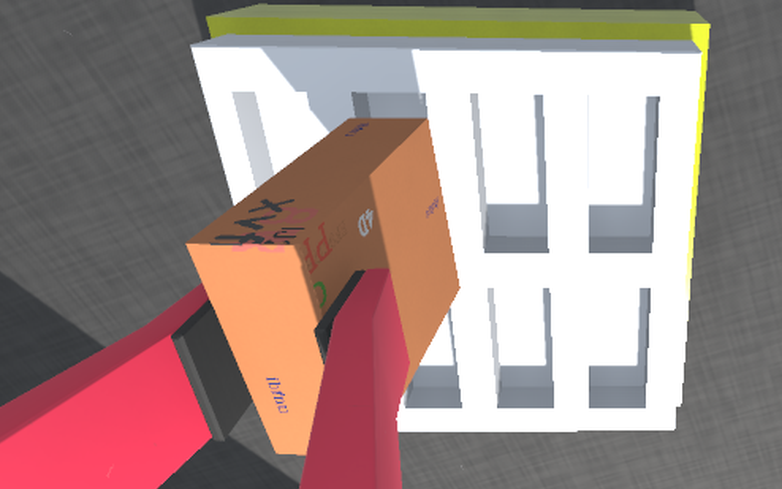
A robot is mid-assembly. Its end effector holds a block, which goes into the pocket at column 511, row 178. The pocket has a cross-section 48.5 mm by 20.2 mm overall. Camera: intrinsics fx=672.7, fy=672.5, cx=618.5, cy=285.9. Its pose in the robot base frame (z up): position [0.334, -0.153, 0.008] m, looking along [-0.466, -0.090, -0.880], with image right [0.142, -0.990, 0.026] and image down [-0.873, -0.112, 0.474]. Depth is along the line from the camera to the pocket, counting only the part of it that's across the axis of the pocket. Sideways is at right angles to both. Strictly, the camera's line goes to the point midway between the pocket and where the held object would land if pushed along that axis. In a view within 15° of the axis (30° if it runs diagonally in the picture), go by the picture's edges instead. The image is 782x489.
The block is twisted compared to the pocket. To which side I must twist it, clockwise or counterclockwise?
Clockwise
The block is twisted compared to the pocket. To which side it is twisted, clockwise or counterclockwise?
Counterclockwise
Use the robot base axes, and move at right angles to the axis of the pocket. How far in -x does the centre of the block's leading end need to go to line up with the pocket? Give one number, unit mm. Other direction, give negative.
-2.4
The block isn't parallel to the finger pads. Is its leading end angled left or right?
Right
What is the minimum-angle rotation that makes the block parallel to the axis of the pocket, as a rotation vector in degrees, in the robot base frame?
[6, 5, 0]
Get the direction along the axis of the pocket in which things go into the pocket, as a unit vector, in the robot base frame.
[0.00, 0.00, -1.00]
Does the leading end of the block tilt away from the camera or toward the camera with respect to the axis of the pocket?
Toward
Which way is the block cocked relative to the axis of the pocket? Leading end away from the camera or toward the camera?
Toward
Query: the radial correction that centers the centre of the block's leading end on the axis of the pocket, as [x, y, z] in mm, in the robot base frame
[2.4, -23.3, 0.0]
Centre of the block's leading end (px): (408, 208)
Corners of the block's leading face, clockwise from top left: (349, 117), (428, 117), (460, 287), (392, 286)
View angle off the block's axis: 34°
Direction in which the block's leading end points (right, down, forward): [0.09, -0.53, 0.84]
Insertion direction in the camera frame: [-0.03, -0.47, 0.88]
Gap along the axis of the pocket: 25.6 mm
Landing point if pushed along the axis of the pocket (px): (430, 175)
